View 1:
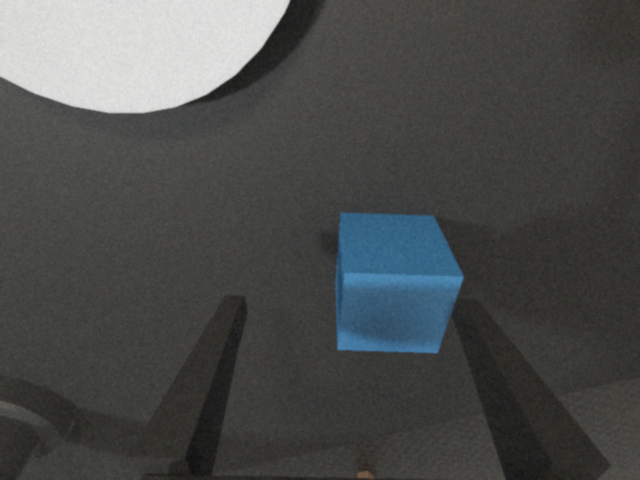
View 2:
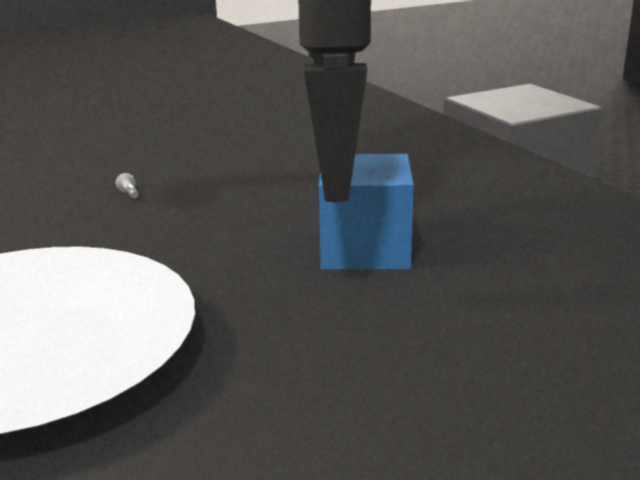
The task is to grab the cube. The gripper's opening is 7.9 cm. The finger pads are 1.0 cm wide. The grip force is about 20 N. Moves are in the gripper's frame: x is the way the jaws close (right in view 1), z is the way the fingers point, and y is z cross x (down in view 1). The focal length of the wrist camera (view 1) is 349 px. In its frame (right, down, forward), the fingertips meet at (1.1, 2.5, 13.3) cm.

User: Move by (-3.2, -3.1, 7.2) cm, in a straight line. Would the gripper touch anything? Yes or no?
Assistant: Yes

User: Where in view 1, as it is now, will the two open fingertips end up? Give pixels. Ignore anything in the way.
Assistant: (203, 155) and (360, 156)

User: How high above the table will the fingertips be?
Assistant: -1.6 cm
